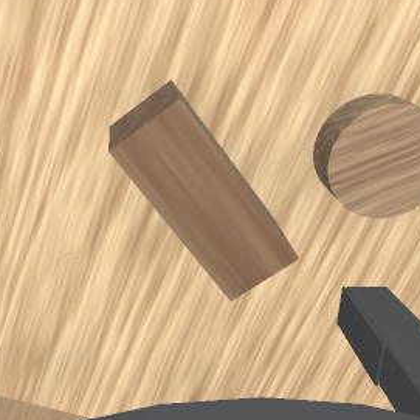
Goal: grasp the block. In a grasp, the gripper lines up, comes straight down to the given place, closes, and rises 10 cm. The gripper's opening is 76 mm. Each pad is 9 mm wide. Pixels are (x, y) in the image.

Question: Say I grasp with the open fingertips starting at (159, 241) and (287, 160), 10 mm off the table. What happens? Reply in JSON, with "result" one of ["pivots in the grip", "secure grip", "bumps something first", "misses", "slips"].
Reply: {"result": "secure grip"}
